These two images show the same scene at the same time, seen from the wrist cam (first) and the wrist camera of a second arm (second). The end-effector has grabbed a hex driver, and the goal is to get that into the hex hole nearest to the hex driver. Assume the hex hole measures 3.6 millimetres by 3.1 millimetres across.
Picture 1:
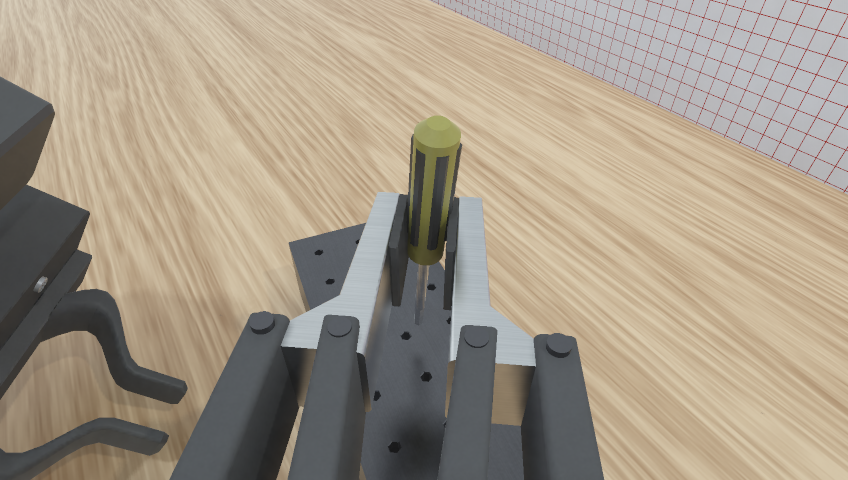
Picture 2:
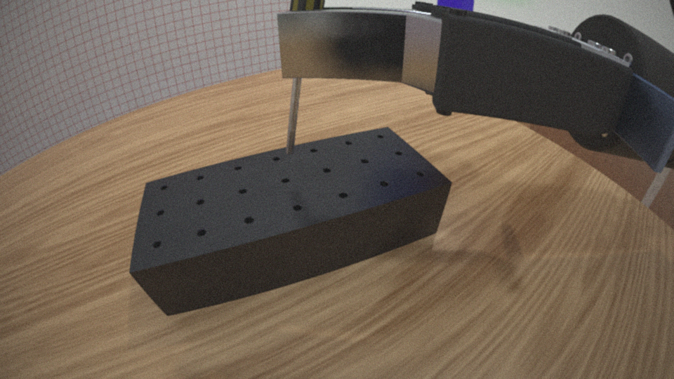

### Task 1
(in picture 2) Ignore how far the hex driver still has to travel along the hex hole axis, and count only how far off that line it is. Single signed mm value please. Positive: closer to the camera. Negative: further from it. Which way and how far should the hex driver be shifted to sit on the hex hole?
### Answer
4
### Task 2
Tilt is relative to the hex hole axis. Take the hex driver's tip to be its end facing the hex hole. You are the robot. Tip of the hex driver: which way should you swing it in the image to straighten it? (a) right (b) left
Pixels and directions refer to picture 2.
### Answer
a
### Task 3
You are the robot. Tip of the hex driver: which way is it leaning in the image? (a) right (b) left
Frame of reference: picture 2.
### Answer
b
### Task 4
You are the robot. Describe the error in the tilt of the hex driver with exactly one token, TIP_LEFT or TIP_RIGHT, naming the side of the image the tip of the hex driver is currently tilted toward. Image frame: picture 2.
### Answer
TIP_LEFT
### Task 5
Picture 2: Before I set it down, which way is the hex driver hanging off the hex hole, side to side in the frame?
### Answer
Right
